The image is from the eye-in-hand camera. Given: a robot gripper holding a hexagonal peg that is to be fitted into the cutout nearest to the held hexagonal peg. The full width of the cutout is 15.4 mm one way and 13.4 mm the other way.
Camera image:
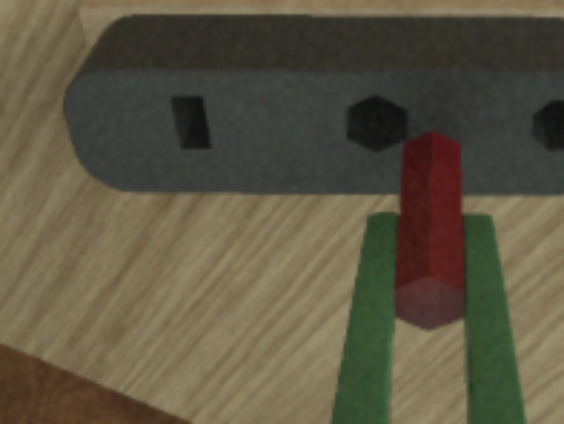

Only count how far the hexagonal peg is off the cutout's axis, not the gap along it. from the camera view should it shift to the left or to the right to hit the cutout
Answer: to the left
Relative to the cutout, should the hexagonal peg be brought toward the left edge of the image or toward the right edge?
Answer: It should be brought toward the left edge.
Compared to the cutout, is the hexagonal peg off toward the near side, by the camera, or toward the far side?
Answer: Toward the far side, 4.4 mm.
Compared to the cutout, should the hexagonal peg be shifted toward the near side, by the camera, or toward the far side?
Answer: Toward the near side, 4.4 mm.
